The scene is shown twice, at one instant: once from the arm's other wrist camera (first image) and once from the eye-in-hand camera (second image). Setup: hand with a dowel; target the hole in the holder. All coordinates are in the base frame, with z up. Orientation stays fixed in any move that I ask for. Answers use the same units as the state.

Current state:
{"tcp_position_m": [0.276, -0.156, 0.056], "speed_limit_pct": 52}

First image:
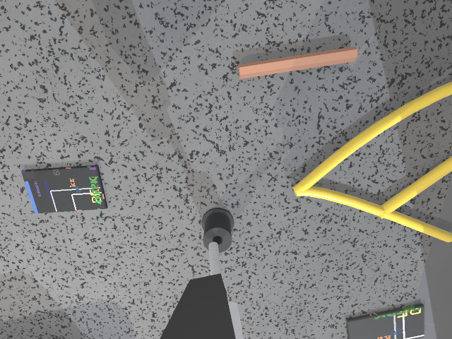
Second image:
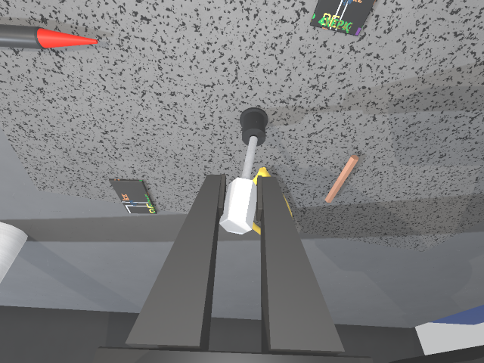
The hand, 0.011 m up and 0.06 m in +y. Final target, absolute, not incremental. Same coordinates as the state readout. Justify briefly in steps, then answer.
Now at [0.276, -0.156, 0.056]
Move by [0.000, 0.060, 0.011]
x: 0.276 + 0.000 = 0.276
y: -0.156 + 0.060 = -0.096
z: 0.056 + 0.011 = 0.067
Final answer: [0.276, -0.096, 0.067]
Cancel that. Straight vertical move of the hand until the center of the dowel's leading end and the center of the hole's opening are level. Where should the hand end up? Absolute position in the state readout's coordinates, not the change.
[0.276, -0.156, 0.052]
